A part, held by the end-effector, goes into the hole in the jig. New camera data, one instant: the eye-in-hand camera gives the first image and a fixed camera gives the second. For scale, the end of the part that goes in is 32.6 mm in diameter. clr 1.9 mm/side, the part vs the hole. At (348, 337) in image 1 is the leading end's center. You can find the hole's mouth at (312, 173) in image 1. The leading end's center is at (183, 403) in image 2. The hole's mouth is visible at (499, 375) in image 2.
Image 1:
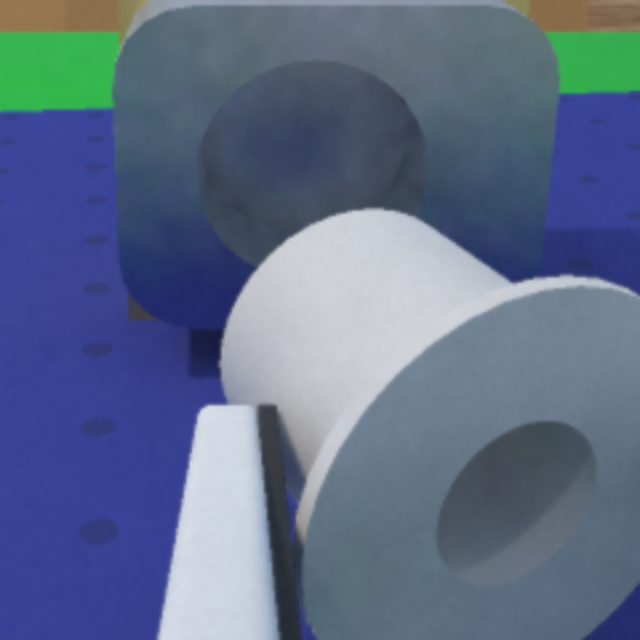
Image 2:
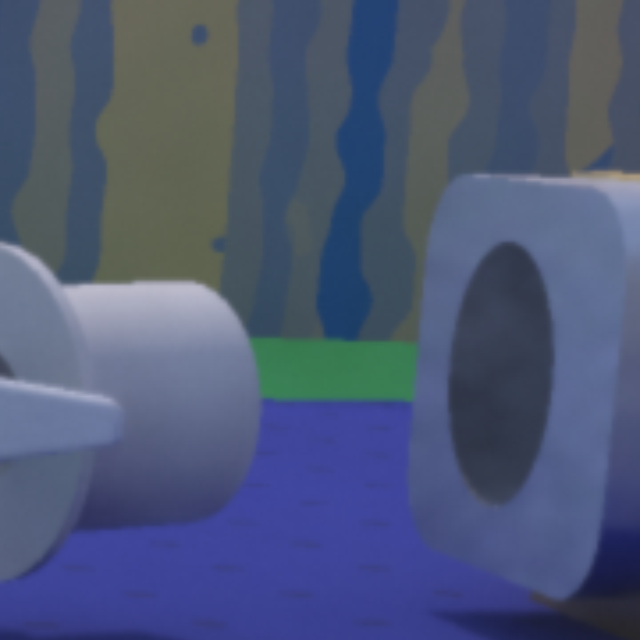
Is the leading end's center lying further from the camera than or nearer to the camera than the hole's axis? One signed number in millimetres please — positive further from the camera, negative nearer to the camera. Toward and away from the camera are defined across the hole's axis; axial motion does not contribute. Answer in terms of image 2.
0.1
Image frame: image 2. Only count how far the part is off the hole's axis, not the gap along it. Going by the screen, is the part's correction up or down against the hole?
The correction is up on the screen.
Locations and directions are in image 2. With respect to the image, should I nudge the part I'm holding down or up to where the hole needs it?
up
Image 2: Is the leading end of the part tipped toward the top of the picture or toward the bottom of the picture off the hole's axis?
up
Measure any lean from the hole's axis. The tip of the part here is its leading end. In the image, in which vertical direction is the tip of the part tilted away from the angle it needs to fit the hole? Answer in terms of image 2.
Up
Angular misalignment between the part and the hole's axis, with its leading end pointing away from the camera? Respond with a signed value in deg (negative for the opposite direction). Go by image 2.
21.0
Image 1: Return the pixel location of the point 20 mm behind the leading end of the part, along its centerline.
(440, 428)
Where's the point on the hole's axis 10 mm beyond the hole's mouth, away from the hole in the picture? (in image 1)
(318, 196)
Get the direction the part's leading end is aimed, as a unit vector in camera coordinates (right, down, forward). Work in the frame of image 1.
[-0.38, -0.33, 0.87]
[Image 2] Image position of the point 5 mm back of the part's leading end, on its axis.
(153, 404)
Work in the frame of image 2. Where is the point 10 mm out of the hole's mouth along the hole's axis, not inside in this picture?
(430, 373)
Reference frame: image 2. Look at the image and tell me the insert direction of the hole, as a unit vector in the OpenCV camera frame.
[0.99, 0.00, 0.17]
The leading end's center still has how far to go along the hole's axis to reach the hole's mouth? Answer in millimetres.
45.1 mm
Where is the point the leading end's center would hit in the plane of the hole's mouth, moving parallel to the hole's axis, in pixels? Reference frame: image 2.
(496, 410)
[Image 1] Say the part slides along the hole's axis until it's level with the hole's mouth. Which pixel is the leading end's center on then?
(313, 202)
